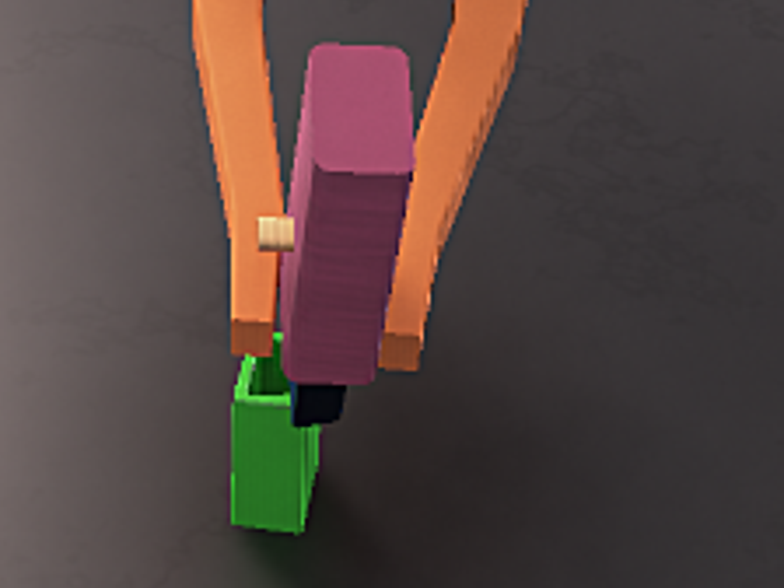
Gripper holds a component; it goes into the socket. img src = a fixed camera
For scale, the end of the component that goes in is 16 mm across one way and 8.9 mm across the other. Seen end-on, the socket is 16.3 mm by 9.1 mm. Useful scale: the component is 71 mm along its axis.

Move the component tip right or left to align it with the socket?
left
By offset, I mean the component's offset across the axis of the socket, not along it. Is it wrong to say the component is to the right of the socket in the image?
No
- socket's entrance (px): [279, 367]
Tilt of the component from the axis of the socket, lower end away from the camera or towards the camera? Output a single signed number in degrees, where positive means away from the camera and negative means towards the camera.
11
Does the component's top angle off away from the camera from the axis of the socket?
no
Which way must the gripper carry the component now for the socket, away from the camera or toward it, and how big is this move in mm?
Away from the camera, 10.1 mm.
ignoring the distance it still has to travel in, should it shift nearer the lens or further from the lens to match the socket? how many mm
further from the lens, 10.1 mm
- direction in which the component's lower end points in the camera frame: [-0.05, 0.62, 0.79]
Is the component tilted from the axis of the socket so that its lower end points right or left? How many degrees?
left, 4°
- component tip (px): [314, 394]
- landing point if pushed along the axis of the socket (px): [314, 406]
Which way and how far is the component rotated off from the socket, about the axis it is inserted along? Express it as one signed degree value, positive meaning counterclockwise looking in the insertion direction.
+12°
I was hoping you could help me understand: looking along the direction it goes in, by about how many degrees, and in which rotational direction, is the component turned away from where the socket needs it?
12° counterclockwise
